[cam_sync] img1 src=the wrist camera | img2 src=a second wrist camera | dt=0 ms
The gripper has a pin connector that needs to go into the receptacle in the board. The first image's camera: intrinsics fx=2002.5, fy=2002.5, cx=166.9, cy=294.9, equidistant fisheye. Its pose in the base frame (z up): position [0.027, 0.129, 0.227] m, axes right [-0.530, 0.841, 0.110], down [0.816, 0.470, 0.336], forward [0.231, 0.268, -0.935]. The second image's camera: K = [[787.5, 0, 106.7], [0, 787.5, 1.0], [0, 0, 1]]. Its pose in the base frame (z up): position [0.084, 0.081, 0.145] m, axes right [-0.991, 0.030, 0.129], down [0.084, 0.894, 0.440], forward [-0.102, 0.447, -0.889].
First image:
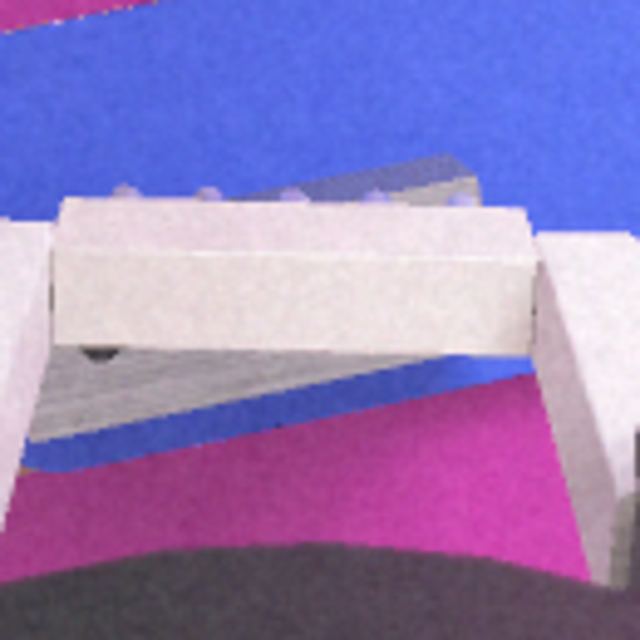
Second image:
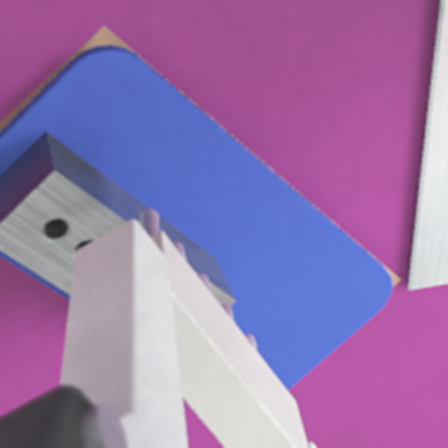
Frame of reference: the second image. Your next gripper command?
Swing the pin connector's tail end 10 degrees right and 6 degrees to the far side, pivoting on its leading end. Turn it 11 degrees counterclockwise, as seen from its tail end. Move the pin connector 0.013 m left and 0.002 m to the far side. Then guide it straight in.
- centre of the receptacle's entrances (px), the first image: (254, 310)
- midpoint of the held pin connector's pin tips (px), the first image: (292, 204)
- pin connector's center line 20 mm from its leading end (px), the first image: (293, 282)
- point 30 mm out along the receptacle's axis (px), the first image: (300, 397)
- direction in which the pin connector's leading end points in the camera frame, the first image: [0.05, -0.38, 0.92]
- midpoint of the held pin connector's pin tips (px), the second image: (199, 280)
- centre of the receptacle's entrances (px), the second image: (117, 272)
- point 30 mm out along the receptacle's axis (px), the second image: (157, 407)
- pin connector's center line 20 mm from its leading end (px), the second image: (213, 370)
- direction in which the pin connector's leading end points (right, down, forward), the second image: [0.00, -0.34, 0.94]
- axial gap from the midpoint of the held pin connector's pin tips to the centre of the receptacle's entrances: 0.011 m
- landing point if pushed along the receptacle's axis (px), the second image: (181, 238)
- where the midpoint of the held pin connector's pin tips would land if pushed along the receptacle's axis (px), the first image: (275, 181)
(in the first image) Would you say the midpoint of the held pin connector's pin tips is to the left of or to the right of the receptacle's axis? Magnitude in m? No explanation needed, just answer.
right, 0.002 m
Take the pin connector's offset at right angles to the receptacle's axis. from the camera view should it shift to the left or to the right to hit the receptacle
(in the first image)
to the left
